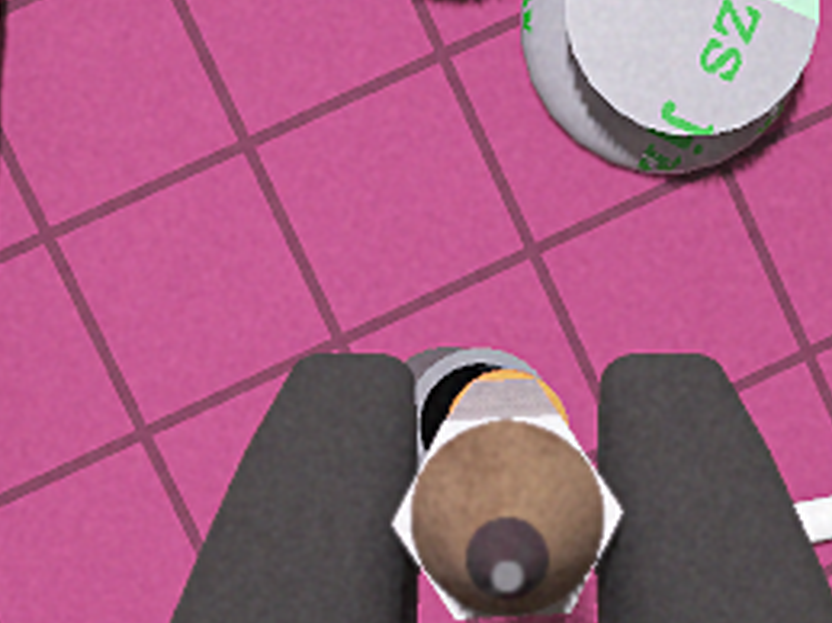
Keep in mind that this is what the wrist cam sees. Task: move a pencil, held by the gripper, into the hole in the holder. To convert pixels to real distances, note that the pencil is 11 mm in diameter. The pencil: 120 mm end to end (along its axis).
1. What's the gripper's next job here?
Tilt the pencil's back end 7° right, pivoting on its leading end. Shift the pencil 1 mm left. Then push it straight in.

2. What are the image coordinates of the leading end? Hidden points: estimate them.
(507, 427)

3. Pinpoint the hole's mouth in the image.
(481, 425)

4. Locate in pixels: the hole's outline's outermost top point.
(480, 363)

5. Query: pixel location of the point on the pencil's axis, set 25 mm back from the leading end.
(507, 440)

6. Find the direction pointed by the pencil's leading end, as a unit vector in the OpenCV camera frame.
[0.00, -0.07, 1.00]

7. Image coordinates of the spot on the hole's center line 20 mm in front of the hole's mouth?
(504, 433)

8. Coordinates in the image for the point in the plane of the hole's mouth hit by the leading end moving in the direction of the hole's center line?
(487, 420)
